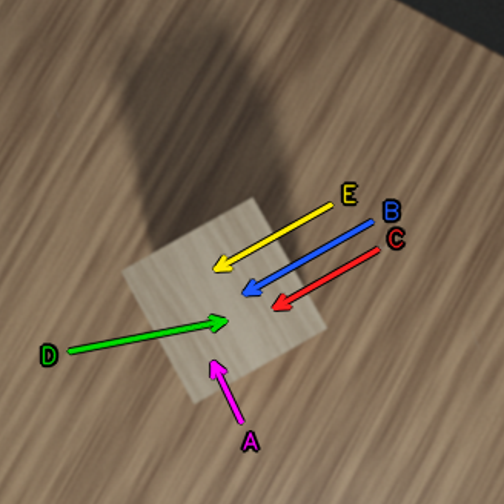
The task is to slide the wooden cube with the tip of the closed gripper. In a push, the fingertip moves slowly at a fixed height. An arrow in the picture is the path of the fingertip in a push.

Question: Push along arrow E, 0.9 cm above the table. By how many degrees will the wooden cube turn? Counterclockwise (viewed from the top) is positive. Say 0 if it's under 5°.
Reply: 37
